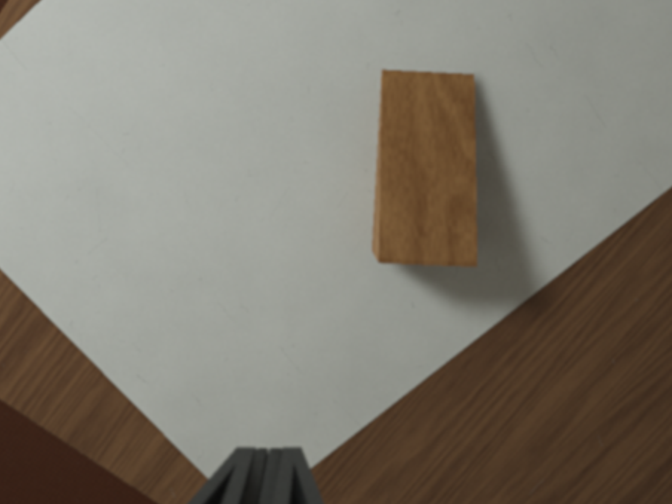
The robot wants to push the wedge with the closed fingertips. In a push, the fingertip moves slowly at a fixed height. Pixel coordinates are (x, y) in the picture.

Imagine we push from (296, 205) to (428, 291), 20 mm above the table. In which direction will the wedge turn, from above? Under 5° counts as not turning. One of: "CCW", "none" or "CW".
CCW
